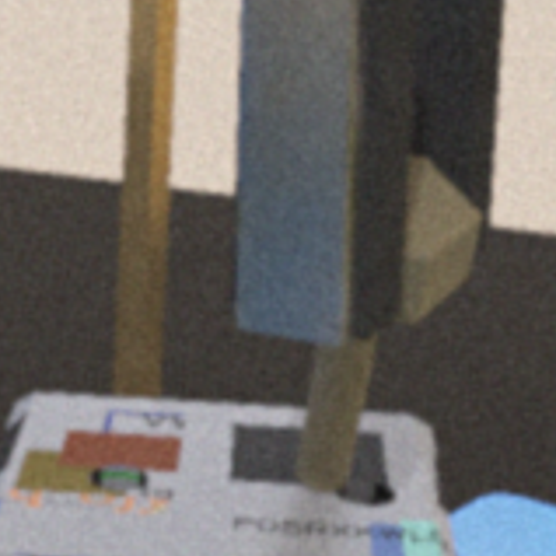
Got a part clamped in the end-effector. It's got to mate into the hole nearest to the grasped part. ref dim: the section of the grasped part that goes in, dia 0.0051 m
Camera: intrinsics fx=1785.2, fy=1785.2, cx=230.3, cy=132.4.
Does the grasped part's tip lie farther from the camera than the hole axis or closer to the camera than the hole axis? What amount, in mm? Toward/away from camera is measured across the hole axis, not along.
1 mm farther
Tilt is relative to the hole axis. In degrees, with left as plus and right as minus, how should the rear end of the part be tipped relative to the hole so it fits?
+6°
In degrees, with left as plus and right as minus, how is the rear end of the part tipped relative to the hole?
-6°
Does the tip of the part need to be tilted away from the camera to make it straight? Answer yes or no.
no
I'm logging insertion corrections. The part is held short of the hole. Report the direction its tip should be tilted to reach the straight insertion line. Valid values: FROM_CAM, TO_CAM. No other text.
TO_CAM
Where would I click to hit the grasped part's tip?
(320, 479)
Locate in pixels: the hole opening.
(366, 493)
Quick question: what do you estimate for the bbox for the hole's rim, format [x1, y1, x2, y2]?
[335, 480, 396, 506]
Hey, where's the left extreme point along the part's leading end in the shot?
(301, 475)
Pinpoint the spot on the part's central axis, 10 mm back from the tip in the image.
(336, 396)
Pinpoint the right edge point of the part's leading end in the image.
(339, 482)
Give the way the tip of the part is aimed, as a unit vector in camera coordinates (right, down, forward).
[-0.12, 0.85, 0.51]
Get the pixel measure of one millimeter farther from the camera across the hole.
4.4
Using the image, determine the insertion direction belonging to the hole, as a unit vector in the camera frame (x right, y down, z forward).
[-0.05, 0.97, 0.22]
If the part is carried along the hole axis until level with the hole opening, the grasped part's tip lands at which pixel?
(320, 486)
